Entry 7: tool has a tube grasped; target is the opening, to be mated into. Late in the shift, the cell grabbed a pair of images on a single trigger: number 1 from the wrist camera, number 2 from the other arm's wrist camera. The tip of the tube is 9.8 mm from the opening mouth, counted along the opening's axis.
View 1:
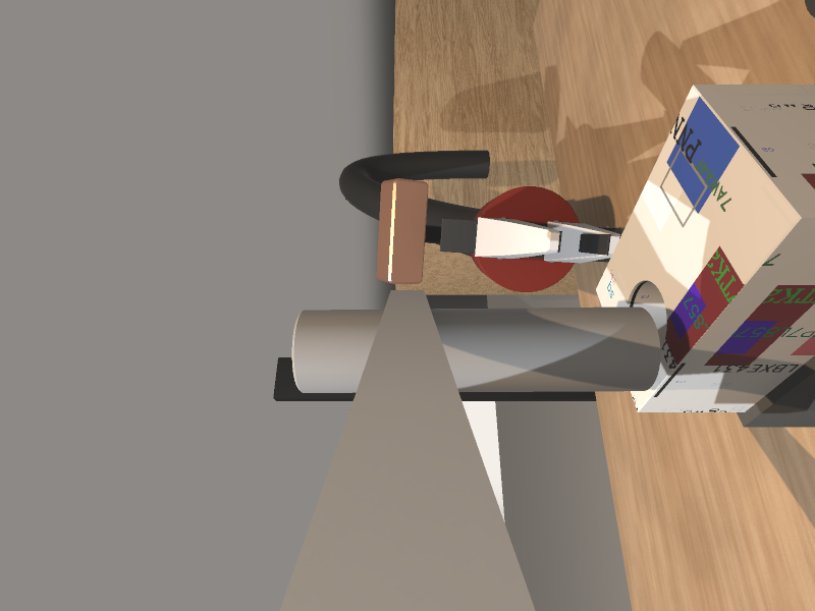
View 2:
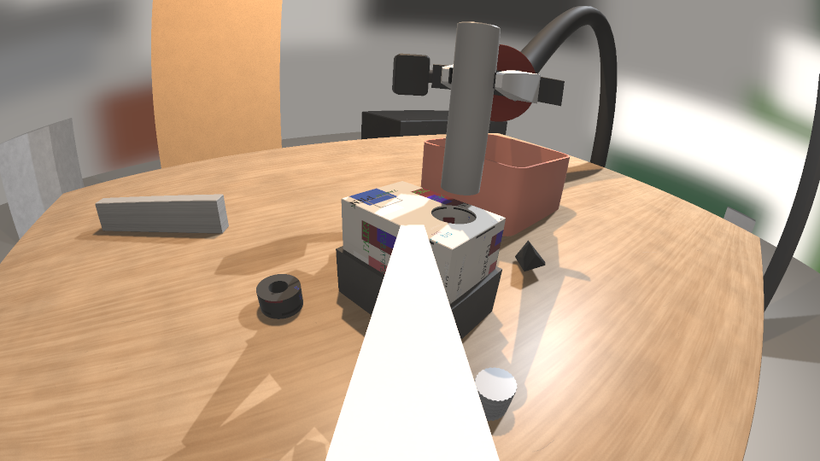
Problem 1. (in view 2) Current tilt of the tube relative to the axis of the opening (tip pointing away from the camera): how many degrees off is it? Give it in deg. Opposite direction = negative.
1.1
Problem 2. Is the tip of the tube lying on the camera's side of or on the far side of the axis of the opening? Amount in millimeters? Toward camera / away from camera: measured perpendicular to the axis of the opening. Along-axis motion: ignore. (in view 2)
Far side, 18 mm
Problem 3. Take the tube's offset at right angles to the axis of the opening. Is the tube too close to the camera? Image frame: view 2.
No.
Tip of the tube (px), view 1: [639, 348]
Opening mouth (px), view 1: [644, 320]
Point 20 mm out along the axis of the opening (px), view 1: [580, 320]
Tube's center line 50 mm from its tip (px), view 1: [460, 350]
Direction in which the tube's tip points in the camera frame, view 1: [1.00, -0.01, -0.02]
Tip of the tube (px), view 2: [460, 188]
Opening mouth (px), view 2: [453, 214]
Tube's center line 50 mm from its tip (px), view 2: [470, 104]
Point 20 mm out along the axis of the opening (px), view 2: [457, 180]
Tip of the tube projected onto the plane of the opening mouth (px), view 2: [458, 203]
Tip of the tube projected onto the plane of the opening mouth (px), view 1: [673, 348]
